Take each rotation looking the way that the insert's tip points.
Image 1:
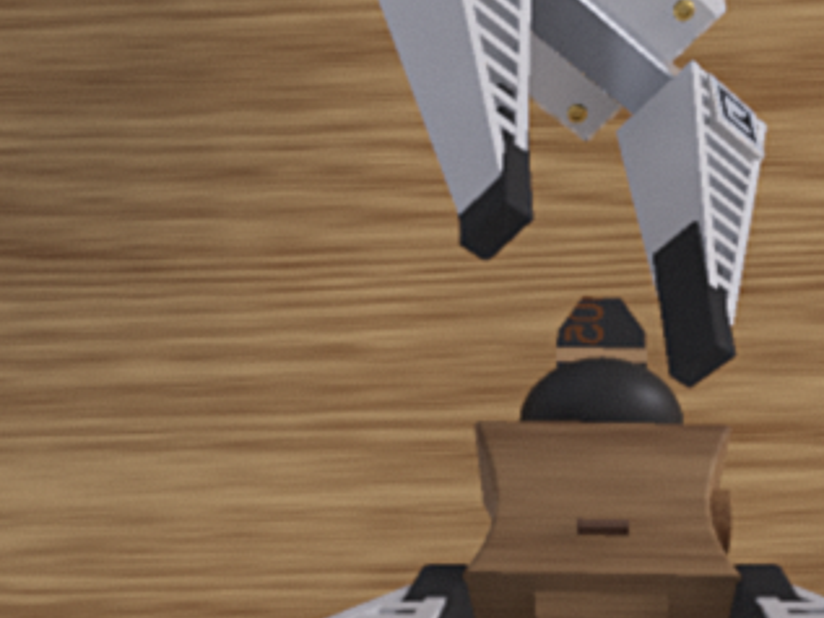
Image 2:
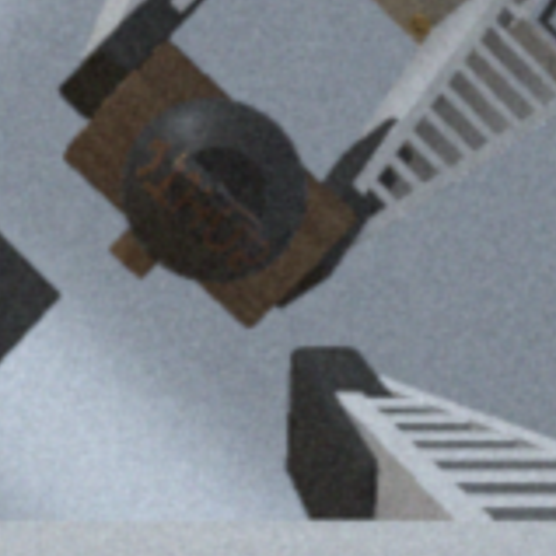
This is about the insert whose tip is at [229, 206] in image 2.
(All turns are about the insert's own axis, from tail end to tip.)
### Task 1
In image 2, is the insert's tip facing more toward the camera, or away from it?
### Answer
toward

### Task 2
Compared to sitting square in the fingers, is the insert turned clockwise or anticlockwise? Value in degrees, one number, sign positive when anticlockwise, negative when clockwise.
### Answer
-1
